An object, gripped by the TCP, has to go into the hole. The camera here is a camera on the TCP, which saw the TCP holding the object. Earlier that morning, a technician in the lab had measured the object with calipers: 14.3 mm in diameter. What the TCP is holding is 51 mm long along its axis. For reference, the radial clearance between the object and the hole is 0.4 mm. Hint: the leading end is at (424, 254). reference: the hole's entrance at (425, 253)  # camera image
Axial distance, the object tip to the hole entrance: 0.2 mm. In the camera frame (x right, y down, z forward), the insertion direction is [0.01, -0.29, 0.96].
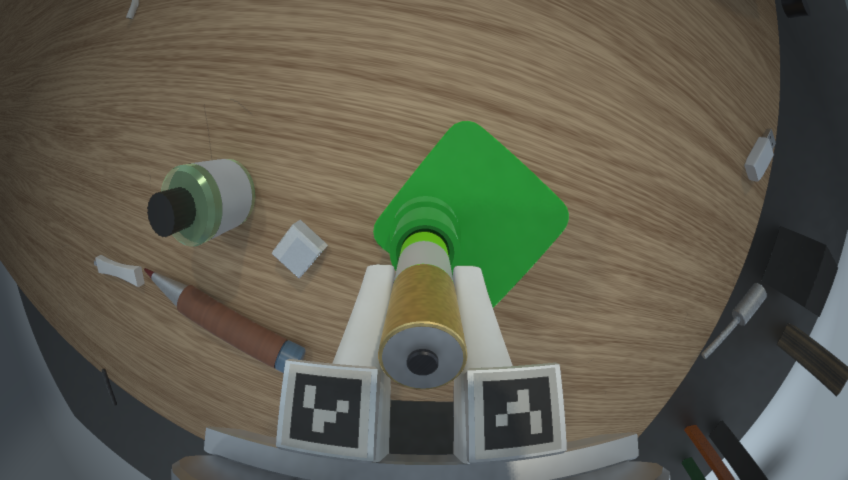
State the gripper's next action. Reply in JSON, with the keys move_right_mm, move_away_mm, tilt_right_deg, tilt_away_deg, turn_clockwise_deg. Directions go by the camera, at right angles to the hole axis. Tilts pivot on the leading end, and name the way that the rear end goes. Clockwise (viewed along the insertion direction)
{"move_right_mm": 0.3, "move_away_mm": -0.2, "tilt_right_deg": 0, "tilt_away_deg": 0, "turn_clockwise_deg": 0}
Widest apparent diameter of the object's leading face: 47 px
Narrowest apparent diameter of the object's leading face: 44 px
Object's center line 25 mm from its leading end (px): (423, 290)
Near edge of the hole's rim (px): (425, 229)
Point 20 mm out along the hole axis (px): (424, 280)
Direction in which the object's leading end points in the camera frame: [0.01, -0.29, 0.96]
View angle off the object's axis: 19.6 degrees
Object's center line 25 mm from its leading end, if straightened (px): (423, 291)
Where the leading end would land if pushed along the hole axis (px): (424, 254)
